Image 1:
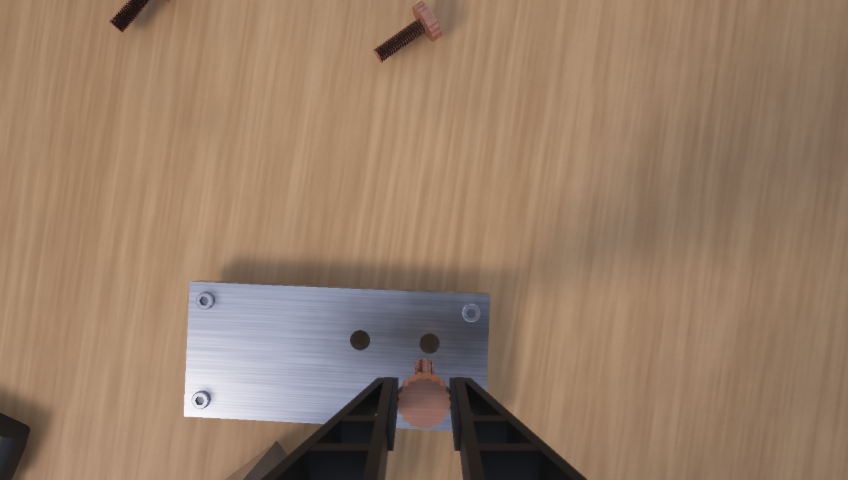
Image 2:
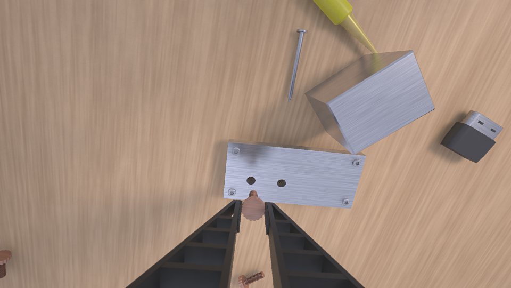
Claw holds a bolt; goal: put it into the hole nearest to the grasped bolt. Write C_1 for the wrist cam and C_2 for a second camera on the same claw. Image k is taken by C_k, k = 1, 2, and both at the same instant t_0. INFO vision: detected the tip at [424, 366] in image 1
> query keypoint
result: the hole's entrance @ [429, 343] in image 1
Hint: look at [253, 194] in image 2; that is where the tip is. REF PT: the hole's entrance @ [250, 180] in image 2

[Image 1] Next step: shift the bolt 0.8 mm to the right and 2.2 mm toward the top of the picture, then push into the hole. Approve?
Not yet. Swing the bolt's back end 2° to the left and 9° toward the top of the picture, pivoting on its tip. Then make that move, and slide it straight in.
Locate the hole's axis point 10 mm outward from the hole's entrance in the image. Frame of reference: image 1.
[428, 350]
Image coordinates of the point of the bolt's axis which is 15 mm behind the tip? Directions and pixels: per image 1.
[424, 392]
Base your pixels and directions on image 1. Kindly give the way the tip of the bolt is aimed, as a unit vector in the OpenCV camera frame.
[0.00, -0.15, 0.99]
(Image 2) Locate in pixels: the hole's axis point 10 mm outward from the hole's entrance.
[251, 188]
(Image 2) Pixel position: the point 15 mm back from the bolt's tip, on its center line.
[253, 205]
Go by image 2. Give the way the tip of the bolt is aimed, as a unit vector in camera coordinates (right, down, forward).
[0.00, -0.15, 0.99]
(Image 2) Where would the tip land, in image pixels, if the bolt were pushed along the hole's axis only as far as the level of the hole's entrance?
[252, 177]
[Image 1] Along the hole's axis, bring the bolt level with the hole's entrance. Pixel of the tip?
[426, 350]
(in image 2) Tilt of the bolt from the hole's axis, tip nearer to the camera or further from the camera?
Further
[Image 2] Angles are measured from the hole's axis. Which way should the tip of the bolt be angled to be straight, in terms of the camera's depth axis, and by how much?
Toward the camera, 10°
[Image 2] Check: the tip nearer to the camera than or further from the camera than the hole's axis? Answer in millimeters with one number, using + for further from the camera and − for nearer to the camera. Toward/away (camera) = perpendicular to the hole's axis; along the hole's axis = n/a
-2.1
